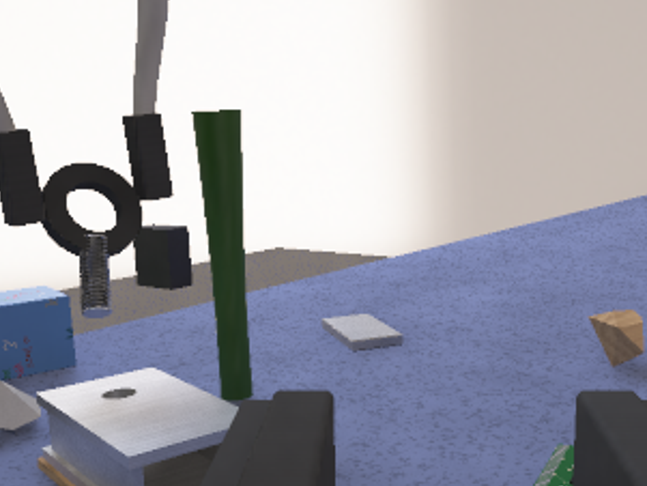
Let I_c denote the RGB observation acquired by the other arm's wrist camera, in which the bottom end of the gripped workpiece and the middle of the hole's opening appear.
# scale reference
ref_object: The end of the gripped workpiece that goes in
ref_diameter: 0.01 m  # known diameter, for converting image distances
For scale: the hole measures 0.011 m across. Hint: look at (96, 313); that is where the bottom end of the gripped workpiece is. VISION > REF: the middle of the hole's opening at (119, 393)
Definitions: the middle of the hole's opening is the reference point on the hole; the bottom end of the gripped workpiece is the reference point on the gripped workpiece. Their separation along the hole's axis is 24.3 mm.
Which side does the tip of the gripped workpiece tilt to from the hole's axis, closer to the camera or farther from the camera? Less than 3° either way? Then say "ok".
closer

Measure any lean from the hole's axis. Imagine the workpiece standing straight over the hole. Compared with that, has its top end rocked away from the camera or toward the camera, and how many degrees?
Away from the camera, 32 degrees.

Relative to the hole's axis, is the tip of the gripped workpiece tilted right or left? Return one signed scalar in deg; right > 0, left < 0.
-2

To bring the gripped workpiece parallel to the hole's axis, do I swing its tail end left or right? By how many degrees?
2° left

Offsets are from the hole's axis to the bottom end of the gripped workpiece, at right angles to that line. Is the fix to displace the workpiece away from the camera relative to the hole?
No

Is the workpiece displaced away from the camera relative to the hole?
Yes

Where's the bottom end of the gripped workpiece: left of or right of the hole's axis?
left

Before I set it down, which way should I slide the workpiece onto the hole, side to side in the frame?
Right
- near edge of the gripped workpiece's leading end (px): (96, 308)
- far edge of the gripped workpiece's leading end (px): (96, 318)
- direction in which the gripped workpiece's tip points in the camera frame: [0.17, 0.92, -0.36]
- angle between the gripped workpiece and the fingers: 36°
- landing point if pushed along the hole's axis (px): (103, 384)
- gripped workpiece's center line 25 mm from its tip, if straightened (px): (89, 238)
